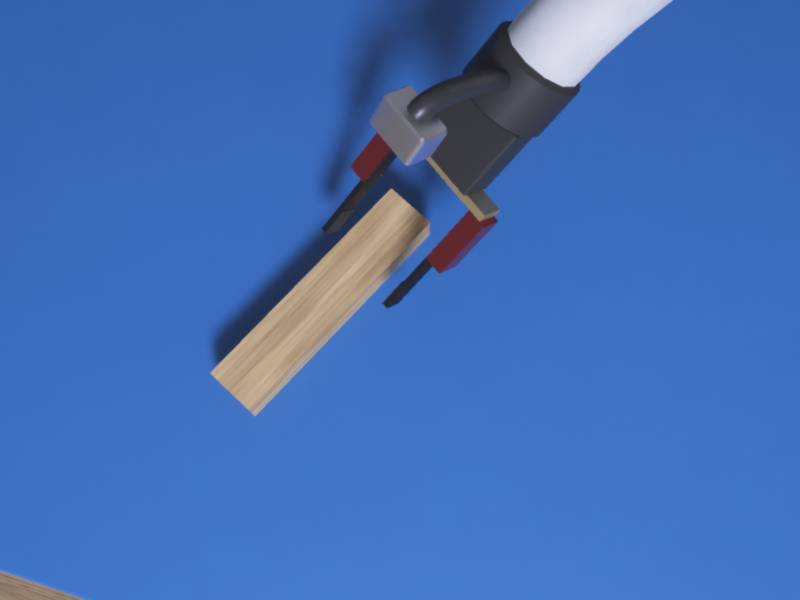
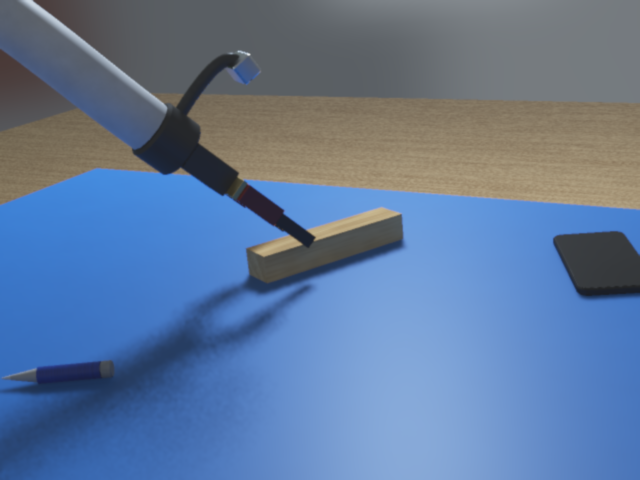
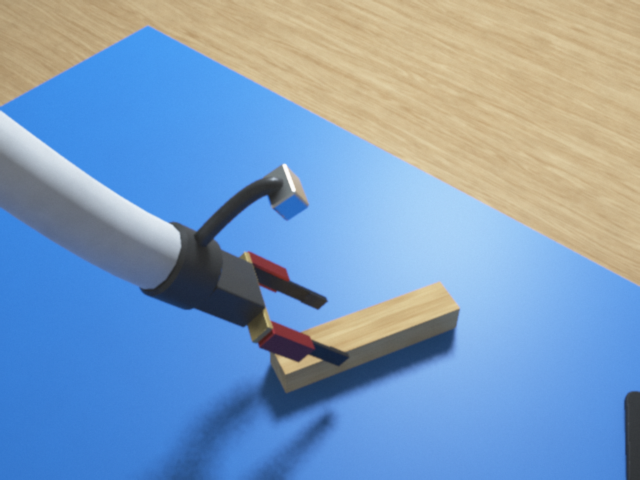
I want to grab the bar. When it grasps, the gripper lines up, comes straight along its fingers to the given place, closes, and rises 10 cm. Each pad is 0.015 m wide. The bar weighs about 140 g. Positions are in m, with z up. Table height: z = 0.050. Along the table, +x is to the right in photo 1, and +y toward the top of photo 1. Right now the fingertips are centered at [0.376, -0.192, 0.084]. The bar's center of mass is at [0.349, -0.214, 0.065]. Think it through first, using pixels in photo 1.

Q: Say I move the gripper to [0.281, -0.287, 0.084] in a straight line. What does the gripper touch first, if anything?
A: Path of the gripper's tip: [359, 266] to [221, 397]
Height above the table: 0.034 m to 0.034 m
Nothing is in the way.
Answer: Nothing
